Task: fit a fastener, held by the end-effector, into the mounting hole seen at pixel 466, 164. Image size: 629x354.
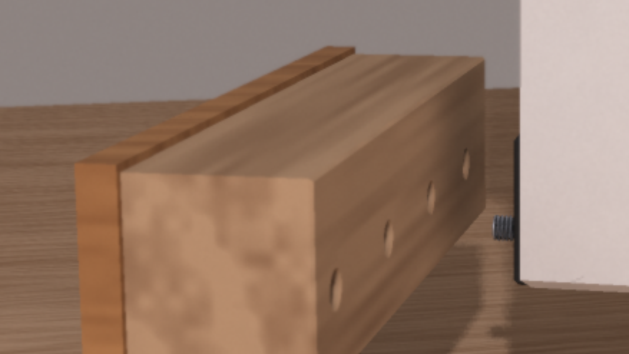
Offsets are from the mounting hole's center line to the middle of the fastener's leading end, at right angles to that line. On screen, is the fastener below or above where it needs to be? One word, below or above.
below
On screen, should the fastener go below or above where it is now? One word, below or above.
above
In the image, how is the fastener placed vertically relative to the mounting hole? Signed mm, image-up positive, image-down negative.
-9.3 mm
